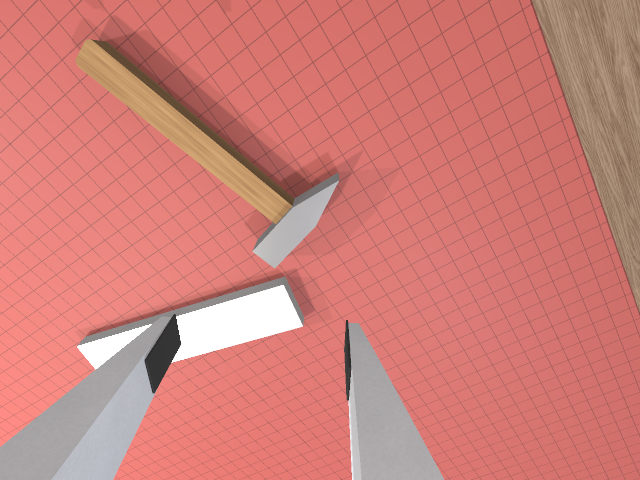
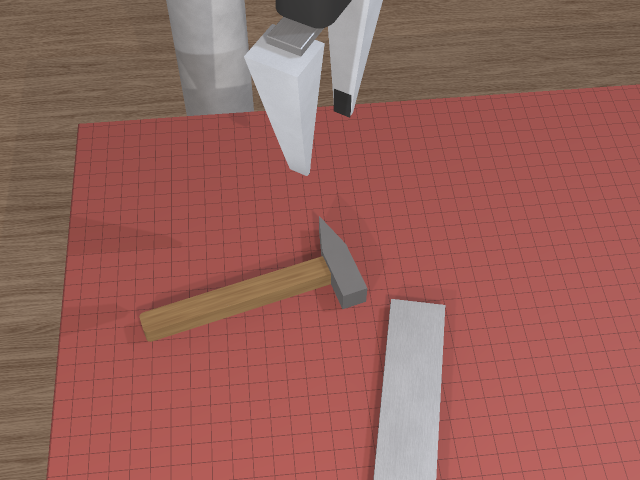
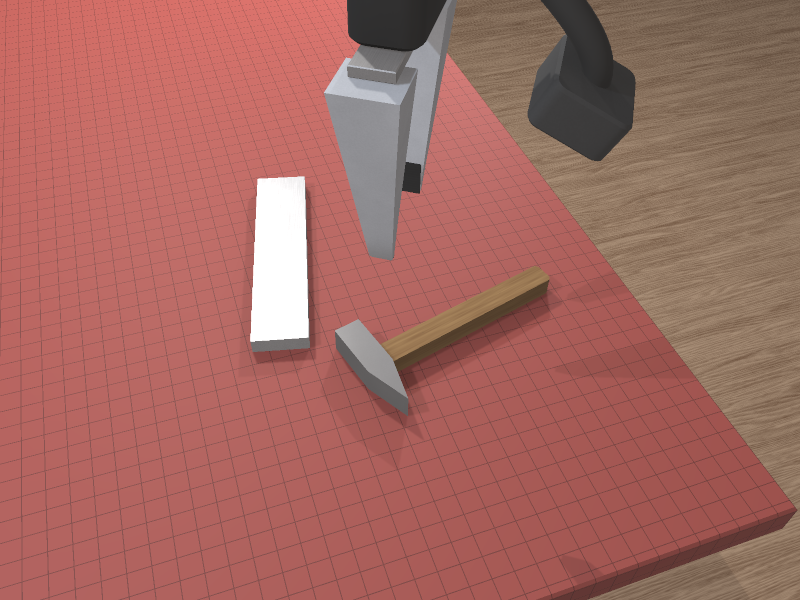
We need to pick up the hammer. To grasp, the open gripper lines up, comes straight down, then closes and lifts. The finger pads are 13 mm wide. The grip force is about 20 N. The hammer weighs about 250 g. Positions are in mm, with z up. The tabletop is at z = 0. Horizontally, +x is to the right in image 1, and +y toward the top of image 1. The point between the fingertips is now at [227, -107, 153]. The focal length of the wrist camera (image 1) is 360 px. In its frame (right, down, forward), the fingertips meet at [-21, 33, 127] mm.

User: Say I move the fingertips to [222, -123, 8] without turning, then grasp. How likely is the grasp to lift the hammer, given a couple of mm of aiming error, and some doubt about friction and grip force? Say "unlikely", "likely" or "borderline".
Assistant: likely

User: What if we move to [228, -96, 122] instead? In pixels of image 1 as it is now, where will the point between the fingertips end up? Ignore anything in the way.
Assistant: [274, 263]

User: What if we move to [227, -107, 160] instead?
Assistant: [258, 345]

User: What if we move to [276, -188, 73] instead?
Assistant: [367, 351]

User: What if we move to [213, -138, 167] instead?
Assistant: [222, 426]

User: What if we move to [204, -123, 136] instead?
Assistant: [216, 335]

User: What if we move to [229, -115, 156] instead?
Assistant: [266, 355]

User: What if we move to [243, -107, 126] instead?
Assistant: [311, 290]
